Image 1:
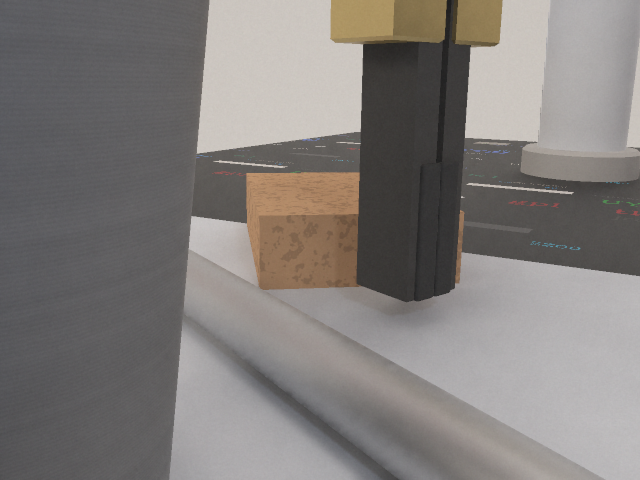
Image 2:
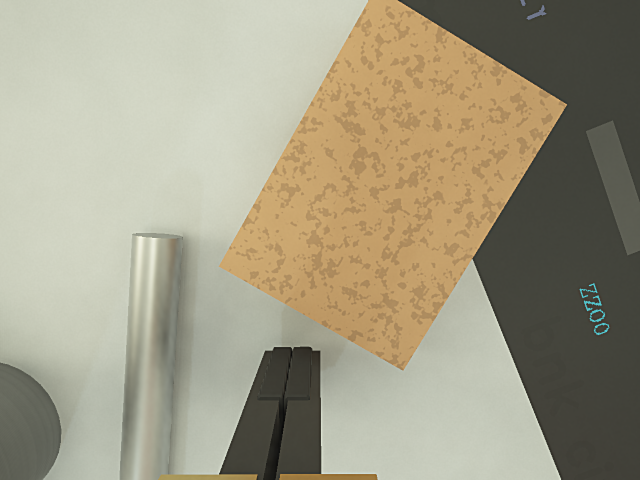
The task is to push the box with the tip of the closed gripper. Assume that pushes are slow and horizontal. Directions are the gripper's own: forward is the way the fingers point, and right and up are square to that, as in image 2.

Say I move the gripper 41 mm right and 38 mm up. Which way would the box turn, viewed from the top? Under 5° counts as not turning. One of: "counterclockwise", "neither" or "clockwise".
counterclockwise
